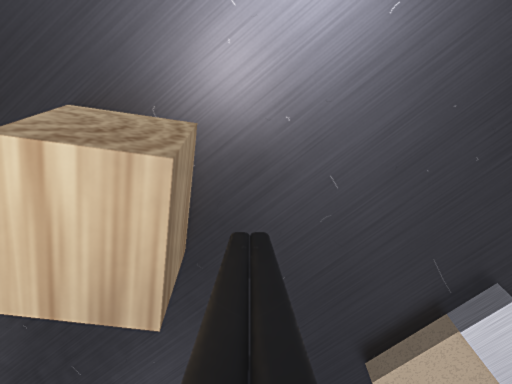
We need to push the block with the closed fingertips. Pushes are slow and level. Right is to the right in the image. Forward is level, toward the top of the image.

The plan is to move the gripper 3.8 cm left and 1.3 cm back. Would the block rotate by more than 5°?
Yes

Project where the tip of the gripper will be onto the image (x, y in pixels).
(135, 275)

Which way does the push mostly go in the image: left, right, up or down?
left

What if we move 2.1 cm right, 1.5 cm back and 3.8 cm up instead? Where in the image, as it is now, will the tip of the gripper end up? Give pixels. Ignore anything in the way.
(333, 365)

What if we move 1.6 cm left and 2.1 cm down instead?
(207, 214)

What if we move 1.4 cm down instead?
(249, 222)

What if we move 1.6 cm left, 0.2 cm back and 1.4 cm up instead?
(194, 270)
